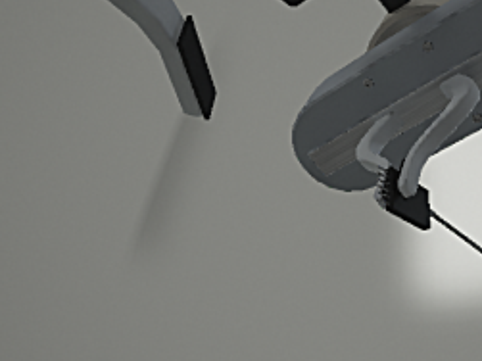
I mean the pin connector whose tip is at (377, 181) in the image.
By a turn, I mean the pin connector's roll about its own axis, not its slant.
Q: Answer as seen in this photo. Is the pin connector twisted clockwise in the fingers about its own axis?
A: Yes

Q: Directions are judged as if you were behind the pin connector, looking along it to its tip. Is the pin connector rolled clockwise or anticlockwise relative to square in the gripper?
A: Anticlockwise

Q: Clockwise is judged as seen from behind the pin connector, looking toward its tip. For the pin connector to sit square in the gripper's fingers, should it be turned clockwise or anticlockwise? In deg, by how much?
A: Clockwise, 10°
